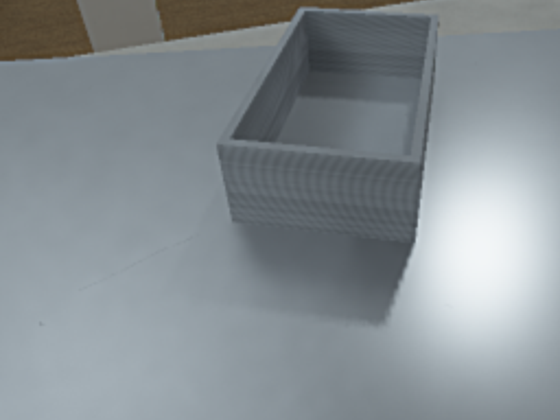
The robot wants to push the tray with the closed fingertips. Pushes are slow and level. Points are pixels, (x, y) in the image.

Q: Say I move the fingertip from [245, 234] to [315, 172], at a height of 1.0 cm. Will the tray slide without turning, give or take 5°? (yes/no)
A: yes
